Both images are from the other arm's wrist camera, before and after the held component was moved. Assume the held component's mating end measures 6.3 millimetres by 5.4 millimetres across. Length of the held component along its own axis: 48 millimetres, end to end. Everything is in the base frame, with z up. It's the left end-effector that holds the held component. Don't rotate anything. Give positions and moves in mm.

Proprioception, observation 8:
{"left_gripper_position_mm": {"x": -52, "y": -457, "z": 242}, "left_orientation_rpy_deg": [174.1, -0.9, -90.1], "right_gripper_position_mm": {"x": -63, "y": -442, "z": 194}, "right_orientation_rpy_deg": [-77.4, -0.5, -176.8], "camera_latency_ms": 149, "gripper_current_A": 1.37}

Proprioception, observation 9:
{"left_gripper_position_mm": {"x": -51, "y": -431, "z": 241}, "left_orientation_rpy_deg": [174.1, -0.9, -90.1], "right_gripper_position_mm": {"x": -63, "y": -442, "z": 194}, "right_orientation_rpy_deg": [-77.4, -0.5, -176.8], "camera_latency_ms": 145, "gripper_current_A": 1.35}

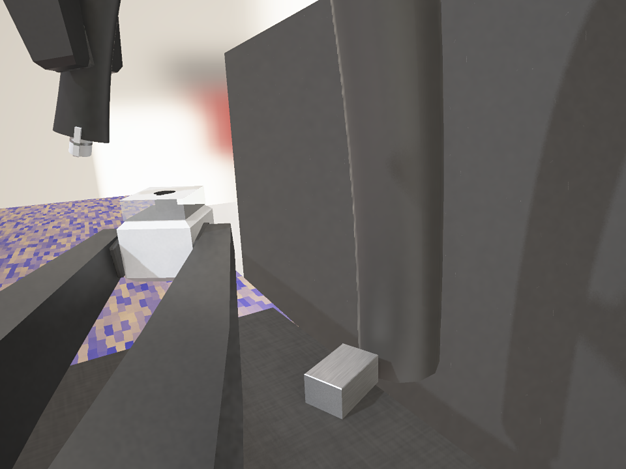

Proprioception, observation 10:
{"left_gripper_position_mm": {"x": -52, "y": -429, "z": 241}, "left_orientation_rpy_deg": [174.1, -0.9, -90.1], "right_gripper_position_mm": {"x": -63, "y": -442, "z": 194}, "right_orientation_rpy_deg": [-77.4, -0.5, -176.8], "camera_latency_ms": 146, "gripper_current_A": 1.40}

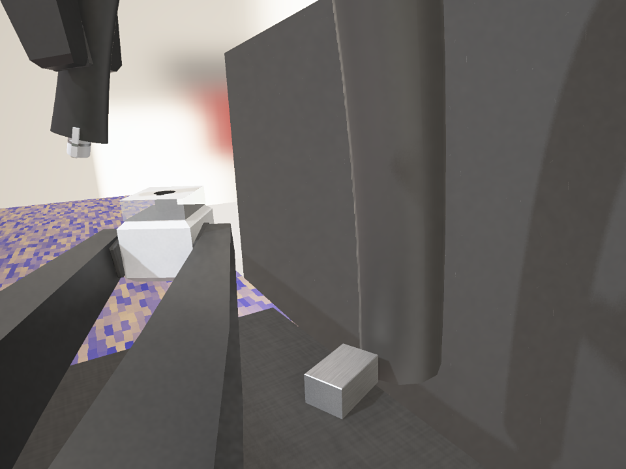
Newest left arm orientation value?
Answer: [174.1, -0.9, -90.1]
